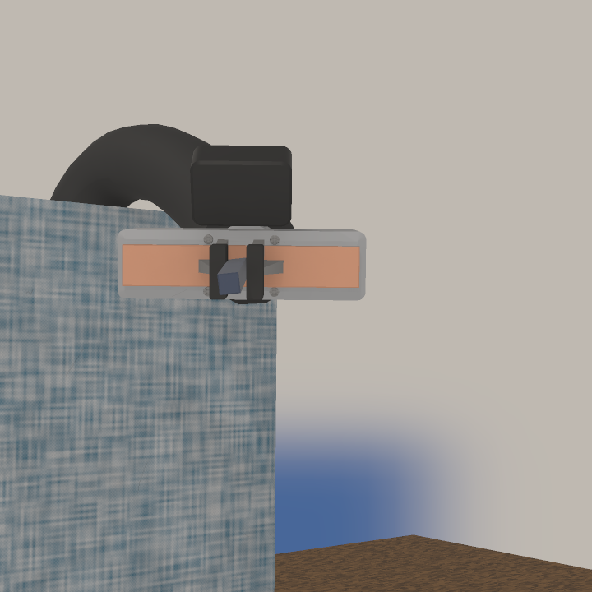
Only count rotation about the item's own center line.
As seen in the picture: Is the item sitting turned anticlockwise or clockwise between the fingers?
anticlockwise
